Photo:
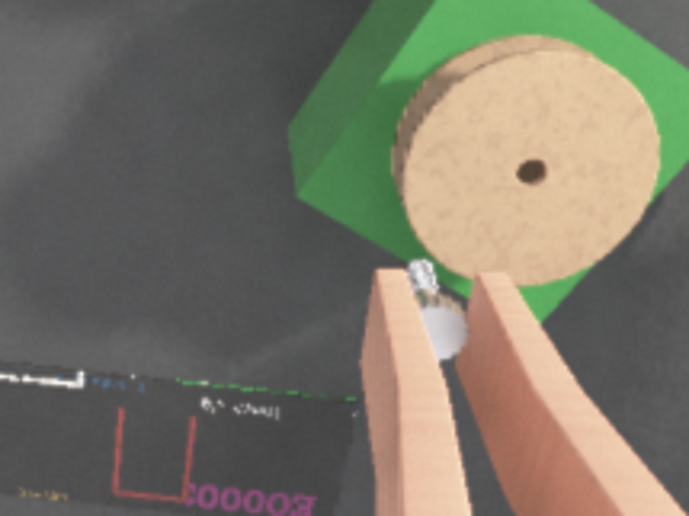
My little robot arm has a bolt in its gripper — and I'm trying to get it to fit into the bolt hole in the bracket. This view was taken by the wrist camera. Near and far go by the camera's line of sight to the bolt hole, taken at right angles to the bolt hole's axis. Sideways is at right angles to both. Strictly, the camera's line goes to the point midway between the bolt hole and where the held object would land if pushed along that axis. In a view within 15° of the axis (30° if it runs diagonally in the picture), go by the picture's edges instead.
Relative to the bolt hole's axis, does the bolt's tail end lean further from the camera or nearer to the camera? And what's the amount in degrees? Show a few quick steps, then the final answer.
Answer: If it were straight, the bolt would be seen about 29° from end-on
It's seen about 33° from end-on
Its tail end leans 33 - 29 = 4° further from the camera, so its tip points nearer to the camera
Final answer: further, 4 deg

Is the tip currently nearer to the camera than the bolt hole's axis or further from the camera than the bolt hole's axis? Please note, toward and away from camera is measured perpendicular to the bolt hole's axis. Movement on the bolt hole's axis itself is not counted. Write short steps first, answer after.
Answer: Tip at (419, 269), bolt hole at (531, 173)
Gap along the axis ≈ 8.1 mm
Pushed straight in, it lands at (412, 251)
Its miss has a component of 13.3 px further from the camera
Scale that way ≈ 4.6 px/mm
Offset = 13.3 / 4.6 = 2.9 mm
Final answer: further

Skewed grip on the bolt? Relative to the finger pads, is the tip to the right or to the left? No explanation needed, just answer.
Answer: right
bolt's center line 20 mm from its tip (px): (432, 332)
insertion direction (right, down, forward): [0.04, -0.43, 0.90]
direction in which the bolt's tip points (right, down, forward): [0.08, -0.51, 0.86]
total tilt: 6 deg
